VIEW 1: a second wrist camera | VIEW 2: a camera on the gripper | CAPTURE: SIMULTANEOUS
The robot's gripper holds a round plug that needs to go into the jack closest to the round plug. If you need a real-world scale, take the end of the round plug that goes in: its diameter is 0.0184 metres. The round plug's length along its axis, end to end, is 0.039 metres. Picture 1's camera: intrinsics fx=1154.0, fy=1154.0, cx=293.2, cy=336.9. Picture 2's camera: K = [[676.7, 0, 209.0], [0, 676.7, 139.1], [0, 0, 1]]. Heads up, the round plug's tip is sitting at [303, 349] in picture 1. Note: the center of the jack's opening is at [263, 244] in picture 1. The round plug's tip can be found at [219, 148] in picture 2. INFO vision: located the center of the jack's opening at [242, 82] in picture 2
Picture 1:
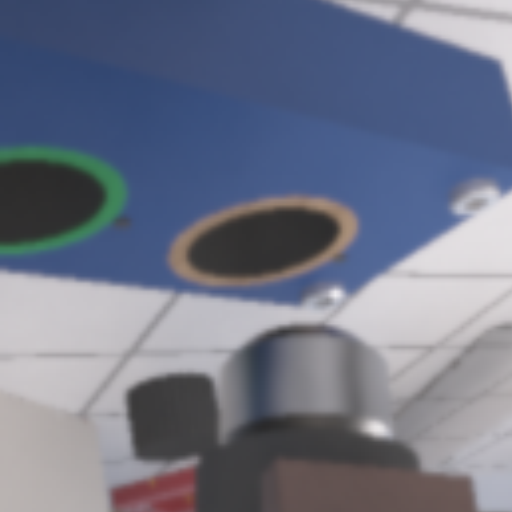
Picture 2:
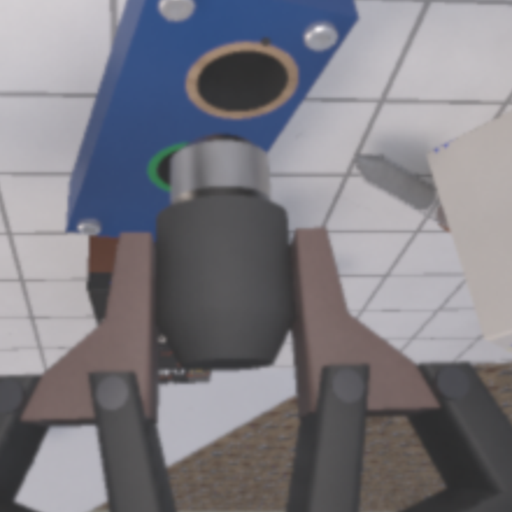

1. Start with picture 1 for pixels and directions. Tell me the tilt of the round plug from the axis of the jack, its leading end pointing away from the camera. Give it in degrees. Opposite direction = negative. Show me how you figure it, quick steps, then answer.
If it were straight, the round plug would be seen about 71° from end-on
It's seen about 65° from end-on
Its rear end leans 71 - 65 = 6° closer to the camera, so its leading end points farther from the camera
So: 6

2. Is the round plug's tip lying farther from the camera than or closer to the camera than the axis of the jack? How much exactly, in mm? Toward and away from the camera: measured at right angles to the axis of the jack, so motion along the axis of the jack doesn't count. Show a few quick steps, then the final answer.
Picture 1: leading end at [303, 349], jack at [263, 244]
Picture 2: leading end at [219, 148], jack at [242, 82]
Let g be the gap along the axis, d the offset away from picture 1's camera, and s the offset to the right in picture 1
s ≈ 1.9 mm
In picture 1 it looks 12.2 mm out along the axis: 0.91 g + 0.42 d = 12.2
In picture 2 it looks -5.9 mm across the axis (right is positive): 0.96 d - 0.29 s = -5.9
Solving: g = 16.0 mm, d = -5.6 mm
So: 5.6 mm closer

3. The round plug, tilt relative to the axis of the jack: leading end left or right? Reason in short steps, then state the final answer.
Leading end at [303, 349]
10 mm back along its center line: [306, 434]
If it were straight, that would be at [321, 435]
The difference has a component of 15.0 px left
At about 9.34 px/mm, that's 15.0 / 9.34 = 1.6 mm
Its rear end leans asin(1.6 / 10) = 9° that way, so its leading end points right
So: right

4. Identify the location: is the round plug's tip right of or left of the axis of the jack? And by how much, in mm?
1.9 mm right
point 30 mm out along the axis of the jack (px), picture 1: [314, 485]
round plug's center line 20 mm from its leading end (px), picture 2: [223, 251]
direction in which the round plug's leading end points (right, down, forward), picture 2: [-0.03, -0.90, 0.44]
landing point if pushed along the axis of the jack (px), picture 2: [213, 85]
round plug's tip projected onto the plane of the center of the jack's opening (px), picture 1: [275, 221]
